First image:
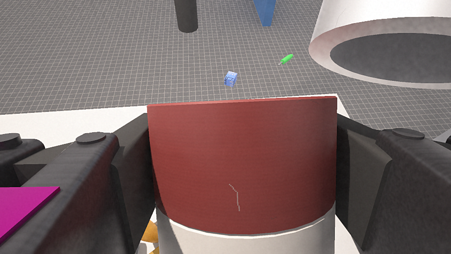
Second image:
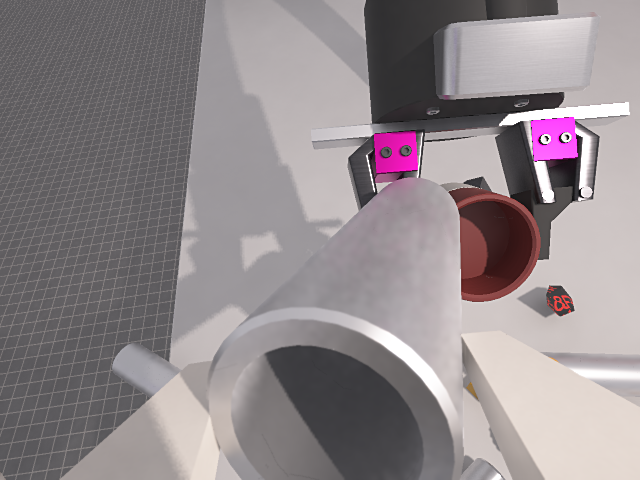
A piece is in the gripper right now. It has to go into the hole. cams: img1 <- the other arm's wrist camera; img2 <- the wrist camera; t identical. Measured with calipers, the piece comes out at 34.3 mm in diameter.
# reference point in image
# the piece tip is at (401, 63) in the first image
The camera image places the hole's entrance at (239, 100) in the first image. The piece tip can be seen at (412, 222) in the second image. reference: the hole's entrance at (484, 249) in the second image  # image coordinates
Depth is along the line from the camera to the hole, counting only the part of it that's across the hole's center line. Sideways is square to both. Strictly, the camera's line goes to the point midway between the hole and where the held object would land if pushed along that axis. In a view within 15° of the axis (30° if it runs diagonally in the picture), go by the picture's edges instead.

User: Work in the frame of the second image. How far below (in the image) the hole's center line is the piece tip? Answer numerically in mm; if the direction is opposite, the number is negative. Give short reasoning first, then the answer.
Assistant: Leading end at (412, 222), hole at (484, 249)
Gap along the axis ≈ 5.5 mm
Pushed straight in, it lands at (409, 219)
Its miss has a component of 30.5 px up in the image
Scale that way ≈ 2.45 px/mm
Offset = 30.5 / 2.45 = 12.4 mm
So: -12.4
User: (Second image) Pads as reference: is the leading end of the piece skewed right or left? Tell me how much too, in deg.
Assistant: 18° right
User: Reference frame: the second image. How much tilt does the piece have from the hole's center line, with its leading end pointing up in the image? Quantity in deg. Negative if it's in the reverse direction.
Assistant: 3
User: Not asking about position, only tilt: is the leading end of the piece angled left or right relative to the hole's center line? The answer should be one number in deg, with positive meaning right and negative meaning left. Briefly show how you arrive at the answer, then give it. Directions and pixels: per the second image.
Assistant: Leading end at (412, 222)
50 mm back along its center line: (393, 265)
If it were straight, that would be at (454, 259)
The difference has a component of 58.3 px left
At about 3.75 px/mm, that's 58.3 / 3.75 = 15.5 mm
Its back end leans asin(15.5 / 50) = 18° that way, so its leading end points right
So: 18
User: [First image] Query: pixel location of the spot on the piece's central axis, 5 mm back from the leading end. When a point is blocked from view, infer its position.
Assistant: (410, 36)
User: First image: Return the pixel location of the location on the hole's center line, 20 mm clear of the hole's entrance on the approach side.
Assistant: (236, 19)
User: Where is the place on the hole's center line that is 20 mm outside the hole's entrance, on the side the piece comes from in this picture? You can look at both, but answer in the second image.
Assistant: (506, 264)
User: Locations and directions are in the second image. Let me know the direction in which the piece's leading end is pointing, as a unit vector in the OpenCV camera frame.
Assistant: [0.31, -0.28, 0.91]
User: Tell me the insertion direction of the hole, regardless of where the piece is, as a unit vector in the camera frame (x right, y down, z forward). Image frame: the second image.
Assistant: [0.00, -0.24, 0.97]
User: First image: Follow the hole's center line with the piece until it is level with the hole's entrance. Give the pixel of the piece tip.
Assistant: (399, 92)
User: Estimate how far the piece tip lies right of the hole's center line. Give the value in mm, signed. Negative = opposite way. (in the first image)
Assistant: 33.2
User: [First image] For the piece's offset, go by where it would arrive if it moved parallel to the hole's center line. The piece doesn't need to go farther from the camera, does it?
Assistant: Yes, it does.
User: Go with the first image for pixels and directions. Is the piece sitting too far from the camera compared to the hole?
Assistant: No
